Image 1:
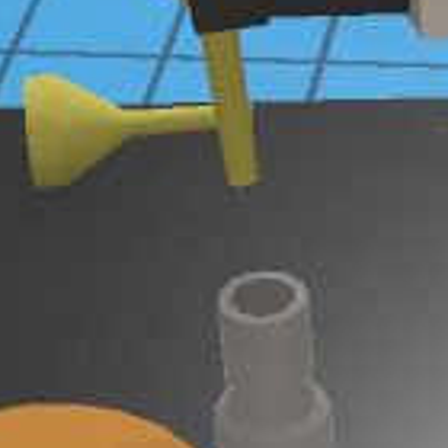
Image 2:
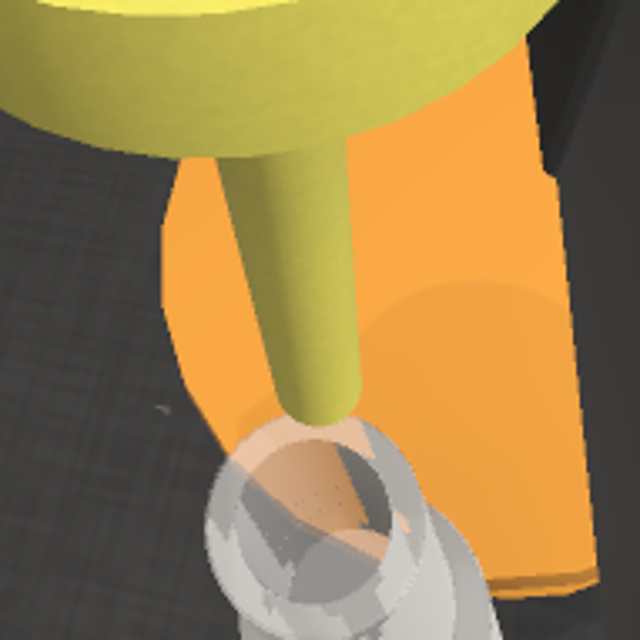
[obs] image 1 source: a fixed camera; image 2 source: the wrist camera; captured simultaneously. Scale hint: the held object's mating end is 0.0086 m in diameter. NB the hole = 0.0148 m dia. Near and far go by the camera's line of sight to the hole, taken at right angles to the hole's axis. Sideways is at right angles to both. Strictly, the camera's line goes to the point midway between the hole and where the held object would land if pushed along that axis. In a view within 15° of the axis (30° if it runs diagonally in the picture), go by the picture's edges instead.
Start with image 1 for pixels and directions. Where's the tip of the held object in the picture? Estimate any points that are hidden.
(243, 178)
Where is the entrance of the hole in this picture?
(262, 297)
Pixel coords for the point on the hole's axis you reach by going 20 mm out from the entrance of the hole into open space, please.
(256, 225)
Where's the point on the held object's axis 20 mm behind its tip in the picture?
(230, 99)
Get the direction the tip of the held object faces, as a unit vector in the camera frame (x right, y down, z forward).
[0.15, 0.80, 0.58]
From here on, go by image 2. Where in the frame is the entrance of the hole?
(312, 519)
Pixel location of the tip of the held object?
(318, 384)
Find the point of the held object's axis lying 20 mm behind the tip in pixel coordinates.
(298, 261)
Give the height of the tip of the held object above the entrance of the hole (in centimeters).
2.9
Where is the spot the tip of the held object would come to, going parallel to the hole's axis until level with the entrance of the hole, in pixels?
(368, 500)
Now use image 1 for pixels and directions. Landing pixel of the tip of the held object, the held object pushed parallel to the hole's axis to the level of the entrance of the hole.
(252, 284)
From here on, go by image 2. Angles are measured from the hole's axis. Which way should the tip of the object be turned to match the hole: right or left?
Right
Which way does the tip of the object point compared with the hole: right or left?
Left
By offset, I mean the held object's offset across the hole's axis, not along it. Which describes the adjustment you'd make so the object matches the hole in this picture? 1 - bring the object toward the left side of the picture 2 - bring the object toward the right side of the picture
1
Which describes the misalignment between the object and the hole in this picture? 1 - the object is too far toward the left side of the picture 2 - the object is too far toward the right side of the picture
2
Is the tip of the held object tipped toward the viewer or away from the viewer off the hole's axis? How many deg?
1° toward
